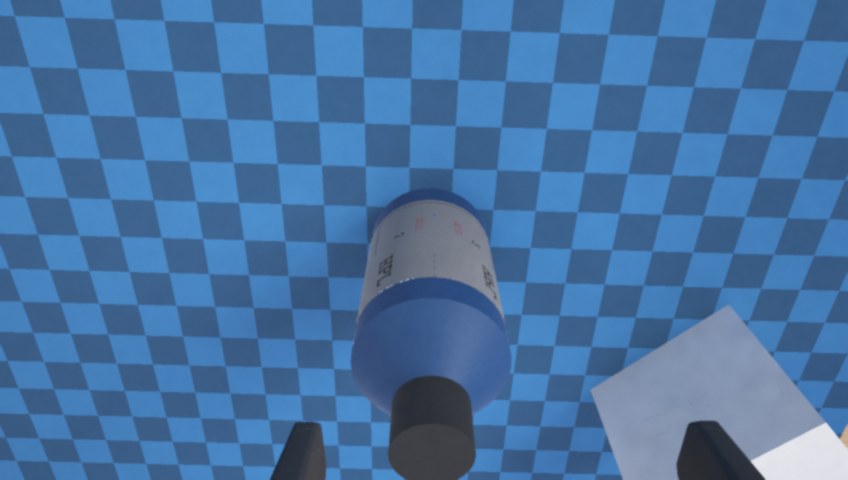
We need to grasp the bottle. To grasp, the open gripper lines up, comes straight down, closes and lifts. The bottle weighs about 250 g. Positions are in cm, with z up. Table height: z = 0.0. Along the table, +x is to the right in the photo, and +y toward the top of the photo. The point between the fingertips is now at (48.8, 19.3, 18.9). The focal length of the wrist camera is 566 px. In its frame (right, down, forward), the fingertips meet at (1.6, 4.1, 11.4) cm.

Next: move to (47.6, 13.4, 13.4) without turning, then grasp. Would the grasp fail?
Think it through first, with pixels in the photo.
Open fingertips: (329, 439) and (542, 439)
Their height above the table: 13.4 cm
Way in: clear.
The fingers overlap it by 1.0 cm from their tips.
Width at the pads: 2.7 cm
Once gripped, the pads press on it head-on.
Weight: about 250 g
Center of mass: (430, 303), 0.4 cm horizontally from the middle of where it's gripped
The pads can hold that.
Answer: No

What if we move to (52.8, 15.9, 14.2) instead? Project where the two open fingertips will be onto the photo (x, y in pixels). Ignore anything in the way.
(488, 401) and (727, 400)
